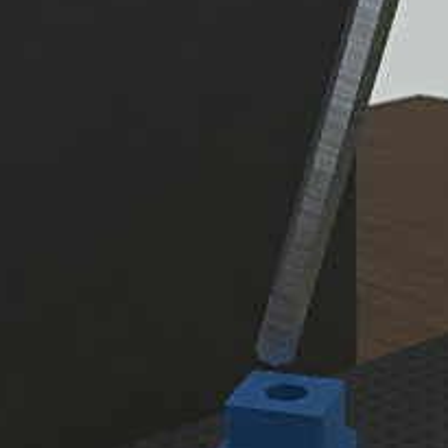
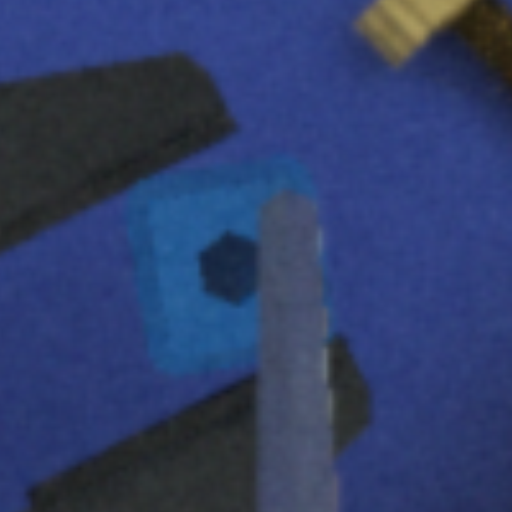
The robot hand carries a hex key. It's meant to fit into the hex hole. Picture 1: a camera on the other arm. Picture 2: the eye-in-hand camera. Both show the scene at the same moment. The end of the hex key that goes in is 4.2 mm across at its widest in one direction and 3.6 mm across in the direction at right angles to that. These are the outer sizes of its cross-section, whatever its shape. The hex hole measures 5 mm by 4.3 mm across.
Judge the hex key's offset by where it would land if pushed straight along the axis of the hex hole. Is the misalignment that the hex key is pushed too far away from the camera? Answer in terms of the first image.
Yes
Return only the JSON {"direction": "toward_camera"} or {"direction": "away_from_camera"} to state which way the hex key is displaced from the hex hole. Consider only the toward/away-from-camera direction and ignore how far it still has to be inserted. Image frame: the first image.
{"direction": "away_from_camera"}
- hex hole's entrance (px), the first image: (286, 392)
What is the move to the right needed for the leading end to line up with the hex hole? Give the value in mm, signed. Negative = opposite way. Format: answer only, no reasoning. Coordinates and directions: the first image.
1
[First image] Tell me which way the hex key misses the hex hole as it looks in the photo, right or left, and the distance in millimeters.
Left, 1 millimeter
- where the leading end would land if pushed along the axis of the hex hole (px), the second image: (287, 218)
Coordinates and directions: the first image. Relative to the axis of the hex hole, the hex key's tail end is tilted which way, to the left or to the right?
right
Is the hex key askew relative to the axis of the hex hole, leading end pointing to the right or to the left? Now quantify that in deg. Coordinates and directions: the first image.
13.8 degrees left
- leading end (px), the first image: (273, 356)
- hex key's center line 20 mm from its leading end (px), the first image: (322, 186)
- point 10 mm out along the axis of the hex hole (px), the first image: (286, 301)
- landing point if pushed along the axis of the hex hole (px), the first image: (273, 375)
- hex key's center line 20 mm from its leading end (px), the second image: (292, 319)
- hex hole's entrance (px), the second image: (233, 268)
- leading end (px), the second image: (289, 218)
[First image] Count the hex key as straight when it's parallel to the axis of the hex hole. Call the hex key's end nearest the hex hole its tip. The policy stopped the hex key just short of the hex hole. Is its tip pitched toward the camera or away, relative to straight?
Its tip is pitched away from the camera.
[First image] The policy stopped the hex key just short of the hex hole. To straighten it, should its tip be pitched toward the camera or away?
Its tip should be pitched toward the camera.
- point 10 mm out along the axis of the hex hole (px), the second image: (238, 272)
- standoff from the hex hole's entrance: 2 mm
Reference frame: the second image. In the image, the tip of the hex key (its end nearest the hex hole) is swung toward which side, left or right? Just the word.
right
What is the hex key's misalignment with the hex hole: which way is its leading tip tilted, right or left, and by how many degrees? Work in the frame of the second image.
Right, 2.2 degrees
